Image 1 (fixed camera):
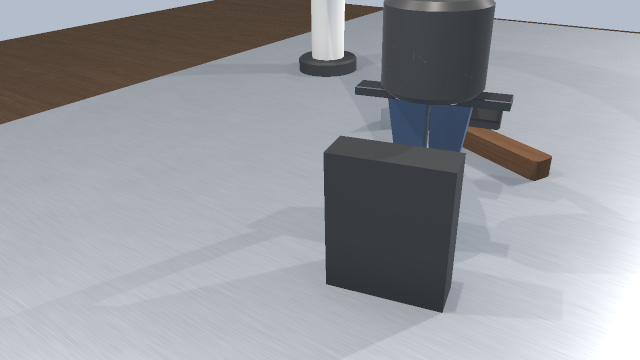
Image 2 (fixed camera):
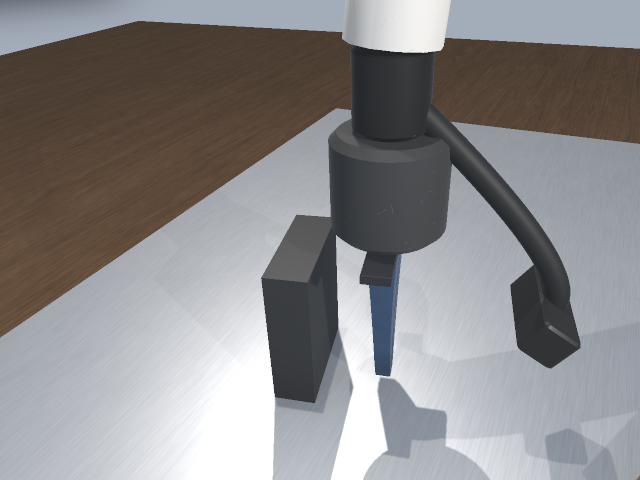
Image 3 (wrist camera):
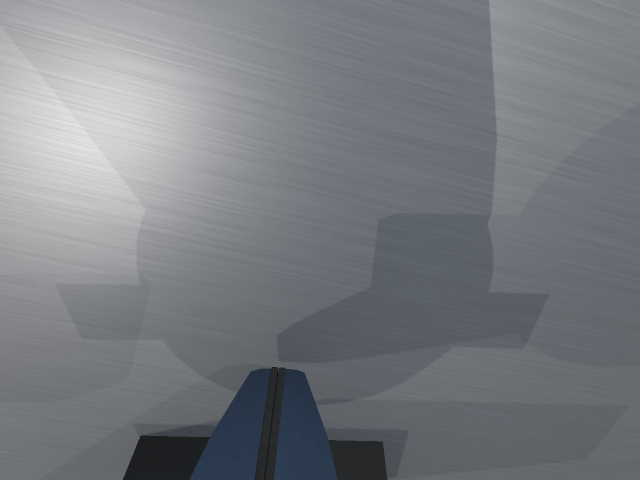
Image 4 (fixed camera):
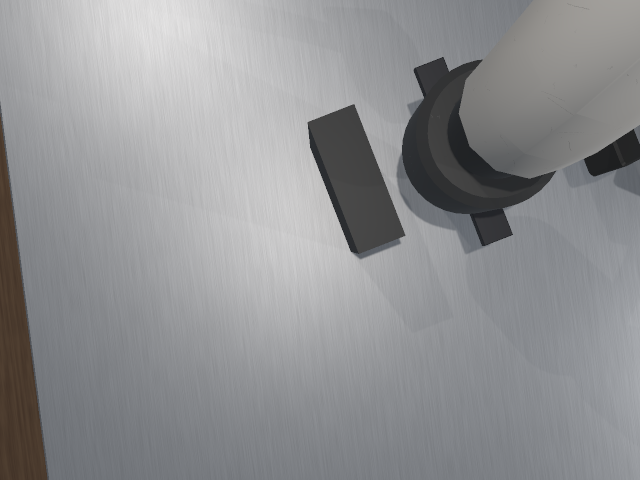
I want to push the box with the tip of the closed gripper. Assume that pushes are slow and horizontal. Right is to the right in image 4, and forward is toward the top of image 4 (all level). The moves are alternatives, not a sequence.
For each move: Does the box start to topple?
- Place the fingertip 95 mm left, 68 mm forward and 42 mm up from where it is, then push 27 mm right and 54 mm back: No
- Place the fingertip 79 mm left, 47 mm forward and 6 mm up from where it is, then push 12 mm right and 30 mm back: No
